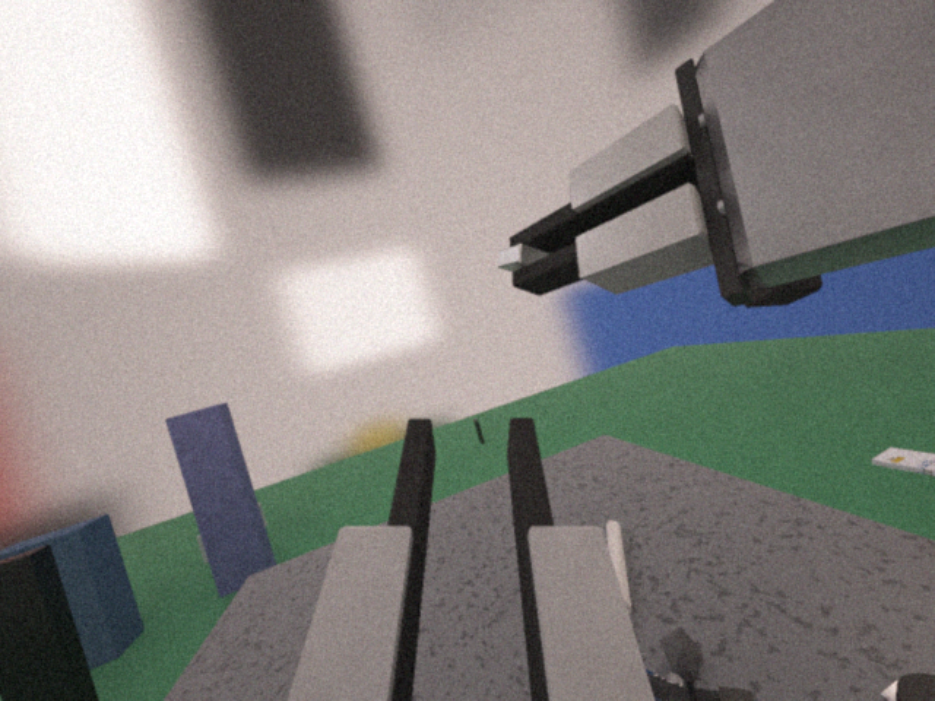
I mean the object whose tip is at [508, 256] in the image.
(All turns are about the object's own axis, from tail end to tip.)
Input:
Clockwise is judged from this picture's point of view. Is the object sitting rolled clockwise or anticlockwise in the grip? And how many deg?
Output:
10 degrees clockwise

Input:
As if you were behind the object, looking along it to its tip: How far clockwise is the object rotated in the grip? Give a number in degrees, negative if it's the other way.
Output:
-10

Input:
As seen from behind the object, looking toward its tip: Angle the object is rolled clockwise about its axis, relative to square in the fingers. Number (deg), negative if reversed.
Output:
-10
